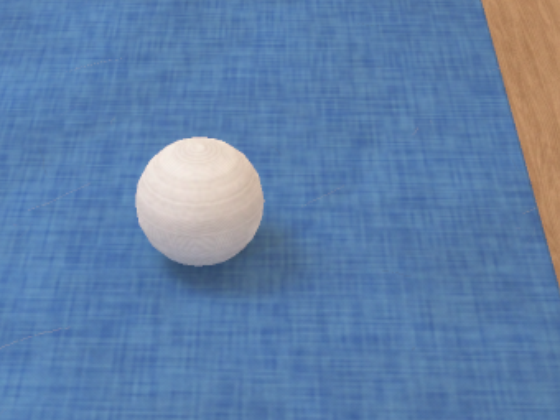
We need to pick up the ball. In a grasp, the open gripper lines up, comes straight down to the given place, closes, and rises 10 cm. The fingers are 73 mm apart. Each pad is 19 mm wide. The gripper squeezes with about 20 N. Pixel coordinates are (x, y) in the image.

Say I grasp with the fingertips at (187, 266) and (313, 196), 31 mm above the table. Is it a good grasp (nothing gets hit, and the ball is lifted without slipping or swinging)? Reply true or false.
false
